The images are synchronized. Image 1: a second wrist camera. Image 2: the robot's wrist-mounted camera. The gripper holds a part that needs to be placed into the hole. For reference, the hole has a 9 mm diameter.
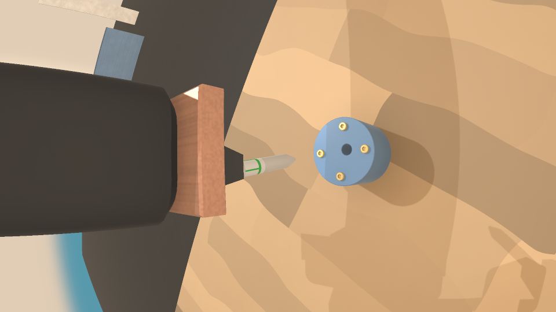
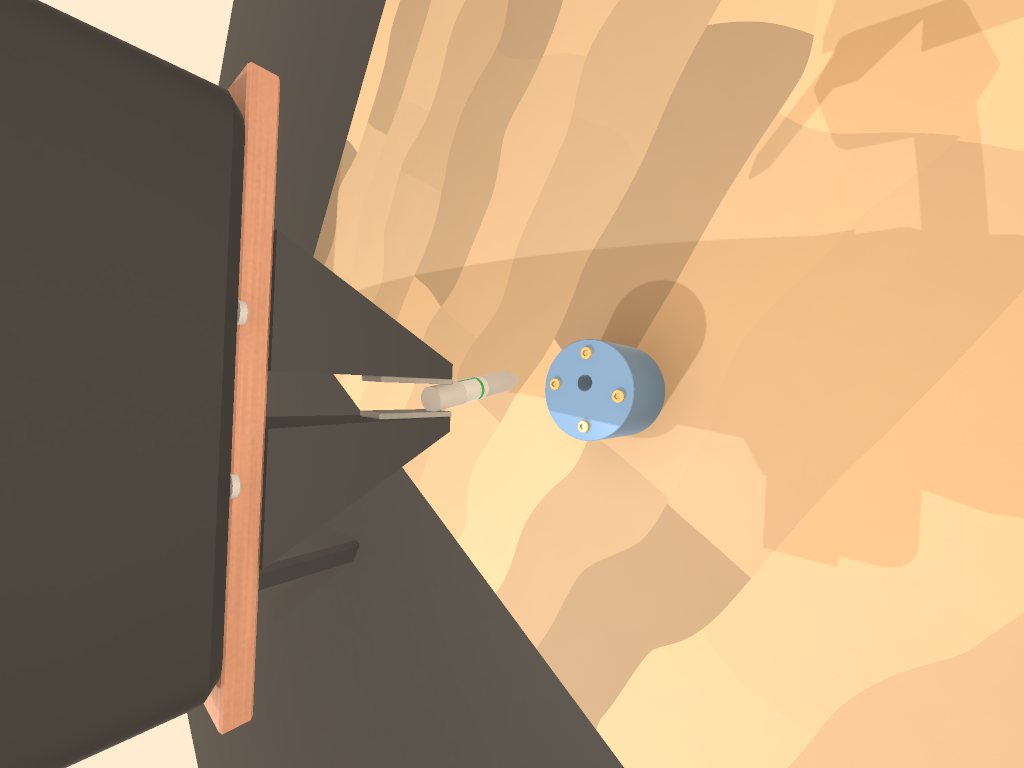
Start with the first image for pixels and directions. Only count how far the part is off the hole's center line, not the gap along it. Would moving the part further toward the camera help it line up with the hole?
No

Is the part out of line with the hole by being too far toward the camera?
Yes

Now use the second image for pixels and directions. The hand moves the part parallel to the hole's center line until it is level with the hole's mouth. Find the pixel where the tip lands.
[599, 383]

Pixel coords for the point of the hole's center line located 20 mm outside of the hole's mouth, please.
[563, 381]

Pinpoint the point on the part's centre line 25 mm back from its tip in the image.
[479, 387]

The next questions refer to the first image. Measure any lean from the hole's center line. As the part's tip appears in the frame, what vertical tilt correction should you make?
Tip tilted down

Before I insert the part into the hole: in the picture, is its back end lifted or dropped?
Dropped

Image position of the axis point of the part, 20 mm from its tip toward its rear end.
[268, 164]

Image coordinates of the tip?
[294, 159]

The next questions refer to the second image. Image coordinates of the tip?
[516, 378]

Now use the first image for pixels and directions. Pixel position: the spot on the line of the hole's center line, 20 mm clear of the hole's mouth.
[334, 148]

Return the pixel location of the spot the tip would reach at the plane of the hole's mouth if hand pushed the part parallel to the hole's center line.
[347, 161]

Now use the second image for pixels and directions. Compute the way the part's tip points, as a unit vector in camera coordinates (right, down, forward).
[0.53, -0.14, 0.84]

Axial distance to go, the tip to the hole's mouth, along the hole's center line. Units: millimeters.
69 mm

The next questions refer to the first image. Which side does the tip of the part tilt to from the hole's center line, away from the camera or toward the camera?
Toward

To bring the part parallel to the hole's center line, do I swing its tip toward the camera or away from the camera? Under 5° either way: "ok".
Away

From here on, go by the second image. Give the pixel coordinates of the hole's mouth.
[584, 382]

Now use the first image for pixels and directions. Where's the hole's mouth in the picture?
[346, 149]

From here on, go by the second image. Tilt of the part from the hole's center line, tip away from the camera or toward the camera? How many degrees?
9° away

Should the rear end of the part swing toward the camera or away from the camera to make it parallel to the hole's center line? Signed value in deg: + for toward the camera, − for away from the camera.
-9
